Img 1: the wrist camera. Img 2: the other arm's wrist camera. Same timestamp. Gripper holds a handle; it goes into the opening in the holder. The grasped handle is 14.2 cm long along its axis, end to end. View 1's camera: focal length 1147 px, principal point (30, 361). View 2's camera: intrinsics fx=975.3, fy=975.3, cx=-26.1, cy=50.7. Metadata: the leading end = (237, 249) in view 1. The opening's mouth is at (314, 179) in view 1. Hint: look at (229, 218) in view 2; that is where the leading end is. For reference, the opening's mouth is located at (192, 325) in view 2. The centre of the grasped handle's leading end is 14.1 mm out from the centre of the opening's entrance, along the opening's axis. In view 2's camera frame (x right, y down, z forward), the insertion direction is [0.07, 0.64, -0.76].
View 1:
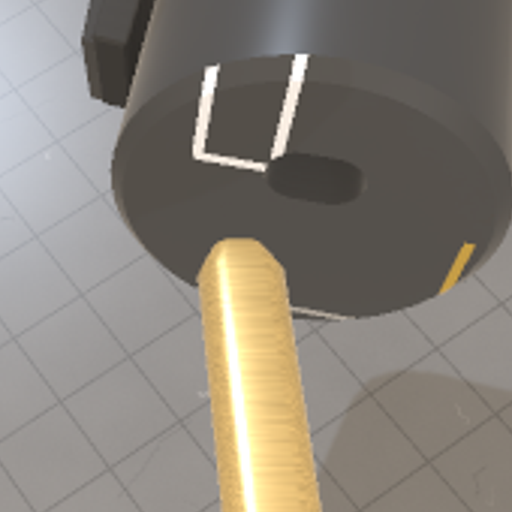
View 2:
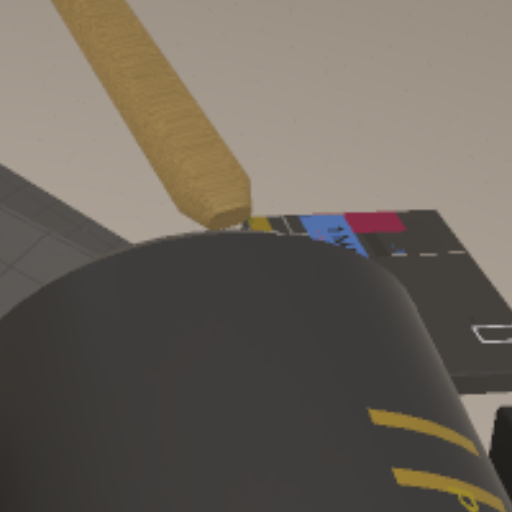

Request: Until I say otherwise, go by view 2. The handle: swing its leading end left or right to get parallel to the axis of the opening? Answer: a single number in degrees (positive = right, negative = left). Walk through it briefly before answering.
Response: Leading end at (229, 218)
30 mm back along its center line: (127, 61)
If it were straight, that would be at (175, 60)
The difference has a component of 46.3 px left
At about 6.95 px/mm, that's 46.3 / 6.95 = 6.7 mm
Its back end leans asin(6.7 / 30) = 13° that way, so its leading end points right
Answer: -13

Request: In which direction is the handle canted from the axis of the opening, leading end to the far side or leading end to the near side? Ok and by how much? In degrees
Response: Far side, 7 degrees

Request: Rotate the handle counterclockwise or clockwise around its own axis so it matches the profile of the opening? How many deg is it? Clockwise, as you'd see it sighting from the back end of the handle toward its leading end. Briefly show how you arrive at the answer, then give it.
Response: Across its leading end, its midline runs from (207, 224) to (251, 212)
Matched to the opening, that would run from (207, 224) to (251, 213)
So it's rolled about 1° clockwise
Answer: Counterclockwise, 1 degree

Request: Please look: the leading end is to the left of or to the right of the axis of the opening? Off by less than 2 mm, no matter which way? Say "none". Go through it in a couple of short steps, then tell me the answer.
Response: Leading end at (229, 218), opening at (192, 325)
Gap along the axis ≈ 14.1 mm
Pushed straight in, it lands at (263, 315)
Its miss has a component of 69.9 px right
Scale that way ≈ 9.04 px/mm
Offset = 69.9 / 9.04 = 7.7 mm
Answer: Right
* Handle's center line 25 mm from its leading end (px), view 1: (260, 431)
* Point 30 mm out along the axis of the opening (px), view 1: (282, 378)
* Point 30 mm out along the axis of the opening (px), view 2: (140, 135)
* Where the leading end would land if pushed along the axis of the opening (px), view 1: (254, 161)
